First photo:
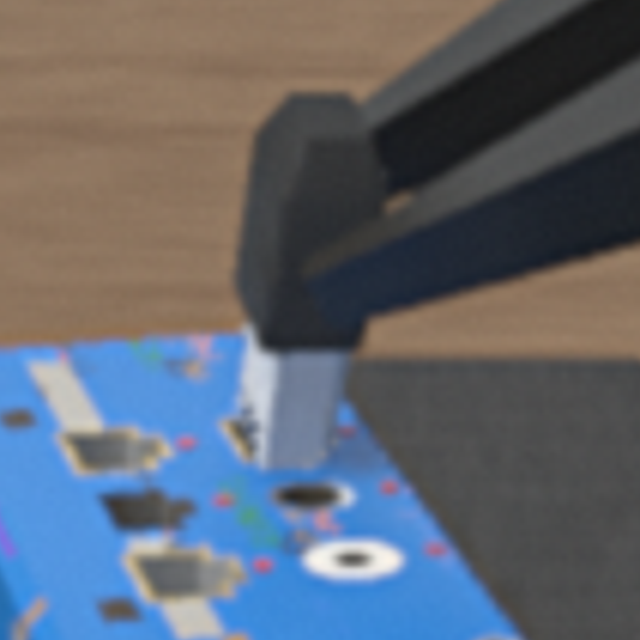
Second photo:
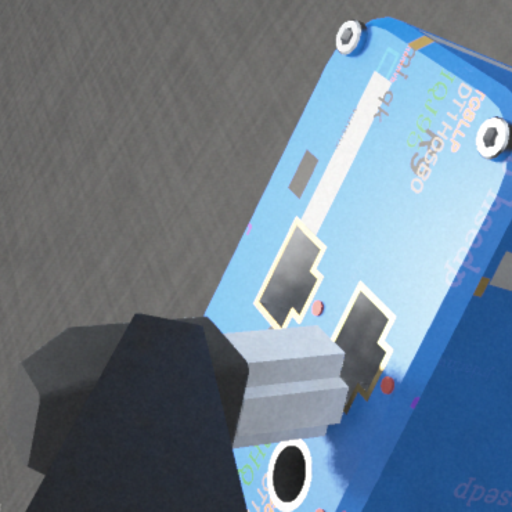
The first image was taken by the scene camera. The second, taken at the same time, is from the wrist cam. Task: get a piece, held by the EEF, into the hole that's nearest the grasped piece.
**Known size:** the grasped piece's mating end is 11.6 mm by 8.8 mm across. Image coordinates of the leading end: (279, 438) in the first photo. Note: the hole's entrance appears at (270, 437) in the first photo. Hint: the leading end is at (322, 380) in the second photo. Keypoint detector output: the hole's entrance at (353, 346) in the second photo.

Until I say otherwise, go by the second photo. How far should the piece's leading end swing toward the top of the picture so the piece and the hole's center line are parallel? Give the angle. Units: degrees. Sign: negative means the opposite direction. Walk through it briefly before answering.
Leading end at (322, 380)
30 mm back along its center line: (102, 404)
If it were straight, that would be at (119, 335)
The difference has a component of 72.2 px toward the bottom of the picture
At about 9.2 px/mm, that's 72.2 / 9.2 = 7.8 mm
Its tail end leans asin(7.8 / 30) = 15° that way, so its leading end points toward the top of the picture
Answer: -15

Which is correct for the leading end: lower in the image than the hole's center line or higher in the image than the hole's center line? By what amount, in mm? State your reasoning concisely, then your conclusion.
Leading end at (322, 380), hole at (353, 346)
Gap along the axis ≈ 1.8 mm
Pushed straight in, it lands at (333, 382)
Its miss has a component of 39.2 px toward the bottom of the picture
Scale that way ≈ 8.25 px/mm
Offset = 39.2 / 8.25 = 4.8 mm
Answer: Lower, 4.8 mm

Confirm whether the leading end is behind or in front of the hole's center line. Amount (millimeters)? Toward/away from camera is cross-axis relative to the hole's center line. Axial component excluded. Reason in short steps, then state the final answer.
The second photo: leading end at (322, 380), hole at (353, 346)
The first photo: leading end at (279, 438), hole at (270, 437)
Let g be the gap along the axis, d the offset away from the second photo's camera, and s the offset downward in the second photo
s ≈ 4.7 mm
In the second photo it looks 2.9 mm out along the axis: 0.77 g + 0.63 d - 0.01 s = 2.9
In the first photo it looks -0.1 mm out along the axis: 0.94 g - 0.2 d - 0.26 s = -0.1
Solving: g = 1.7 mm, d = 2.6 mm
Answer: Behind, 2.6 mm

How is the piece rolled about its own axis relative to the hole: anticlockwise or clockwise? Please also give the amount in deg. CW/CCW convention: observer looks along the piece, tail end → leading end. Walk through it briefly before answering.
Across its leading end, its midline runs from (313, 420) to (332, 338)
Matched to the hole, that would run from (312, 420) to (333, 339)
So it's rolled about 1° anticlockwise
Answer: Anticlockwise, 1°

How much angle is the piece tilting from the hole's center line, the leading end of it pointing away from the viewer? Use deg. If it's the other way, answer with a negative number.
-4

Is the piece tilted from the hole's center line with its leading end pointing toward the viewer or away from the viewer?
Toward
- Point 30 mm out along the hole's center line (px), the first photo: (276, 166)
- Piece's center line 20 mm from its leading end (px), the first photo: (303, 276)
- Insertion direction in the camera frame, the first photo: [-0.03, 0.99, 0.12]
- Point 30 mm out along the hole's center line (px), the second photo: (153, 298)
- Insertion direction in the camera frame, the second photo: [0.80, 0.32, 0.51]
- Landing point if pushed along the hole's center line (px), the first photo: (278, 454)

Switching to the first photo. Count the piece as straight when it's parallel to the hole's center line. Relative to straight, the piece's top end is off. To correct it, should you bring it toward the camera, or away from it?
away

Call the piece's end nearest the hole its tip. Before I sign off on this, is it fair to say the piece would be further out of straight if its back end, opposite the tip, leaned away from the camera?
No
